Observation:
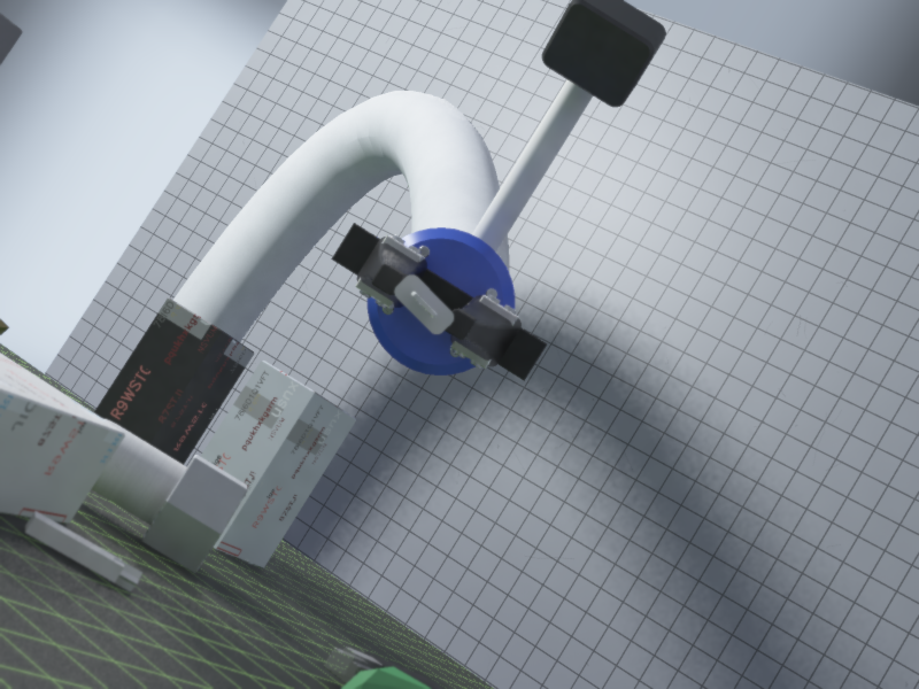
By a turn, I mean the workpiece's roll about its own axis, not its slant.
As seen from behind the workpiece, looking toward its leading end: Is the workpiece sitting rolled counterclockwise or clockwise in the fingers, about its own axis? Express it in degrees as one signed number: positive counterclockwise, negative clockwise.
13

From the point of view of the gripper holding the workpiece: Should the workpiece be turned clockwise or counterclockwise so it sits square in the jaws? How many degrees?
13 deg clockwise
